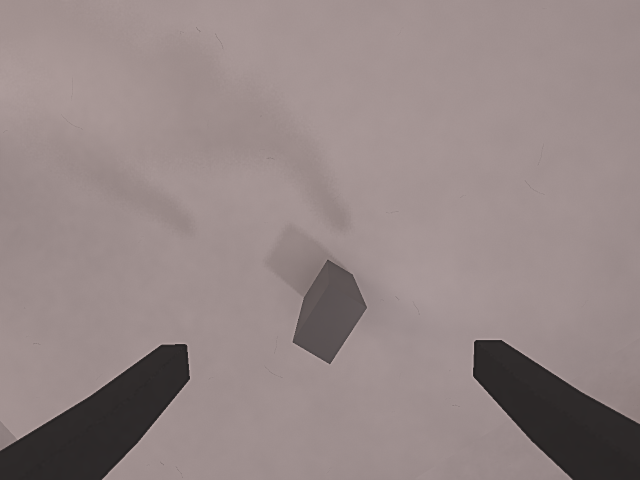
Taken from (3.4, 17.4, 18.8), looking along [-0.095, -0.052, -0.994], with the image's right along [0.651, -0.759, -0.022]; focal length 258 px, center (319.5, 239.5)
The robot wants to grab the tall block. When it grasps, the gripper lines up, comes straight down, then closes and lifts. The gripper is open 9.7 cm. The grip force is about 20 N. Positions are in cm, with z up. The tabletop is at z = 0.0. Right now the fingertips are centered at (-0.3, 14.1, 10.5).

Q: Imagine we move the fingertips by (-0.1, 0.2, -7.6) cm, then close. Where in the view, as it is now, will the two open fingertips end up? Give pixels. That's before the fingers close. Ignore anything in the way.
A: (248, 292) and (401, 289)

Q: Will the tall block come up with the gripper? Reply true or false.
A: true

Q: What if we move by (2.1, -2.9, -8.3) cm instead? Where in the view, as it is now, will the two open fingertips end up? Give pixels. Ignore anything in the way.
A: (307, 295) and (455, 292)

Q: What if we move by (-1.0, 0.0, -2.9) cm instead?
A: (208, 341) and (421, 338)

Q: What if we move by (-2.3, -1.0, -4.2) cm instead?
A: (218, 359) and (408, 357)

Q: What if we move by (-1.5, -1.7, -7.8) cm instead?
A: (258, 327) and (407, 324)

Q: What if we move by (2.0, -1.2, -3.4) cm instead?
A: (272, 306) and (480, 302)

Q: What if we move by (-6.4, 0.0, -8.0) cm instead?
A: (194, 361) and (337, 359)

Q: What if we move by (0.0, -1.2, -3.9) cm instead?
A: (249, 331) and (446, 328)
